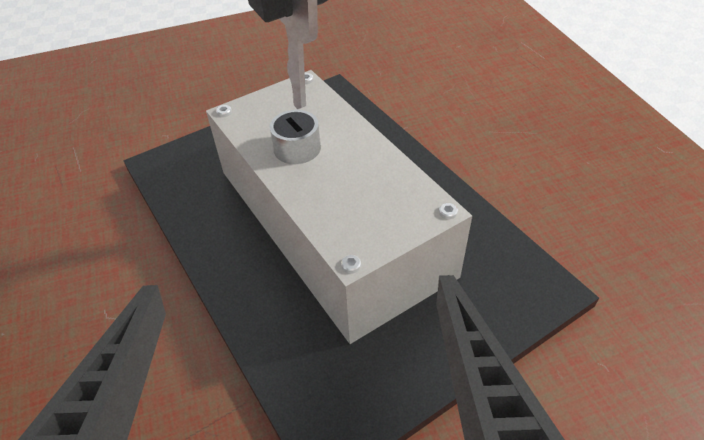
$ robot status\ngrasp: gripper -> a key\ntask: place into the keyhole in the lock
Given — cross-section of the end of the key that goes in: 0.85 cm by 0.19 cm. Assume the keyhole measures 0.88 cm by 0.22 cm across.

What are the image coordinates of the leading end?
(297, 106)
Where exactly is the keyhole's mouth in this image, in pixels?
(294, 124)
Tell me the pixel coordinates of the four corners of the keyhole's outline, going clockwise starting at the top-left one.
(285, 119), (290, 117), (303, 130), (297, 132)
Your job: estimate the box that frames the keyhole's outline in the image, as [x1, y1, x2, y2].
[285, 117, 303, 132]
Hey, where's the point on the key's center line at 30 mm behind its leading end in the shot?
(293, 31)
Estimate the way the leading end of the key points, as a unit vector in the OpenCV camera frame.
[-0.03, 0.58, 0.81]
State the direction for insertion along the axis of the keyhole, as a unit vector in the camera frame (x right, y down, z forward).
[0.03, 0.66, 0.75]
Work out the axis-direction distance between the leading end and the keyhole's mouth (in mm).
6.7 mm
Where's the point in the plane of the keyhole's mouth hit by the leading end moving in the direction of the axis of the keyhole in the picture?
(299, 121)
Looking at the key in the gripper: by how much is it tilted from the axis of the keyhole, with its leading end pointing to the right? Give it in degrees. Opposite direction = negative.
-3
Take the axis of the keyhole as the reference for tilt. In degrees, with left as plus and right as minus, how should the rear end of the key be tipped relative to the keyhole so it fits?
+3°
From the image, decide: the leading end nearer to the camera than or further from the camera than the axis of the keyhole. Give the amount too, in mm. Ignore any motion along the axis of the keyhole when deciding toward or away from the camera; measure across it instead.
further, 1.3 mm
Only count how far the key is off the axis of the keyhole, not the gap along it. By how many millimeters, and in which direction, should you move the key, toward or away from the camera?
1.3 mm toward the camera
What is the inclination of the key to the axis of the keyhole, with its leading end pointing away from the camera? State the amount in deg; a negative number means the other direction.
7
